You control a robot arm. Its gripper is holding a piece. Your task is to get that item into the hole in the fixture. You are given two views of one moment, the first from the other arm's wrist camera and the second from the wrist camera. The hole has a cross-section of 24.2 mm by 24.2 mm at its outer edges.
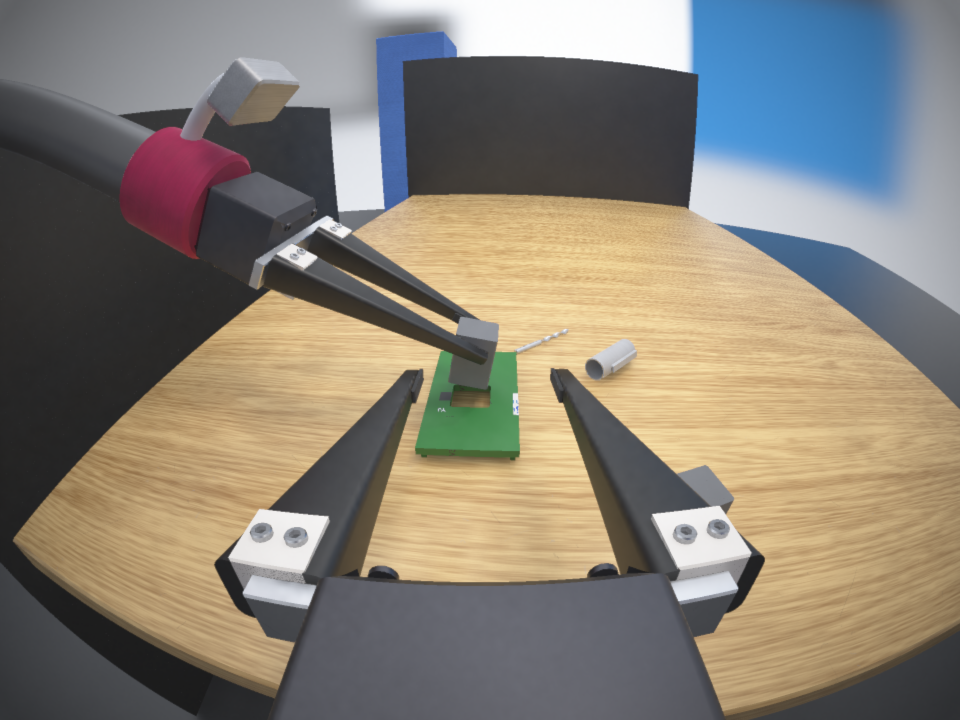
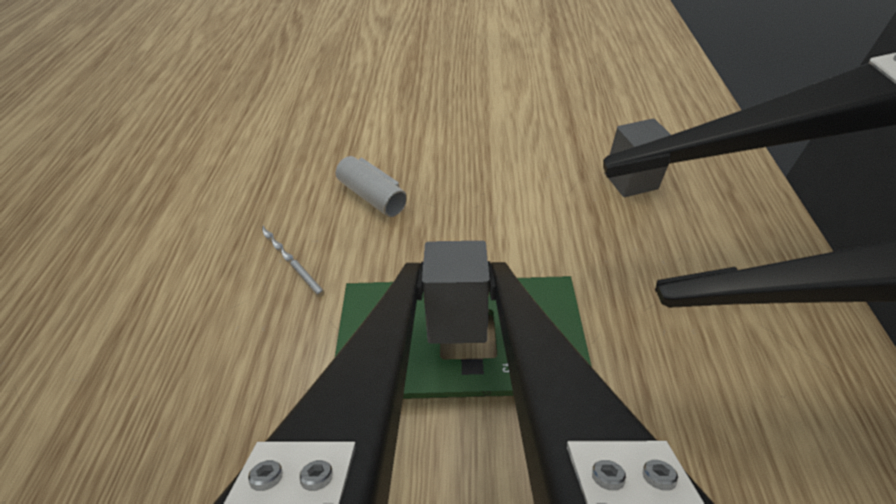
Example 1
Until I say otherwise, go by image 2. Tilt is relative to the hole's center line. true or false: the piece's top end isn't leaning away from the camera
false
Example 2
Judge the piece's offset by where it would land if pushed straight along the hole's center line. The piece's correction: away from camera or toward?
Away from the camera.
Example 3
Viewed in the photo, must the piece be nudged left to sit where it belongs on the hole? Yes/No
No
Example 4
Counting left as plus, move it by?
-4.4 mm
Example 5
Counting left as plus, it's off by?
4.4 mm
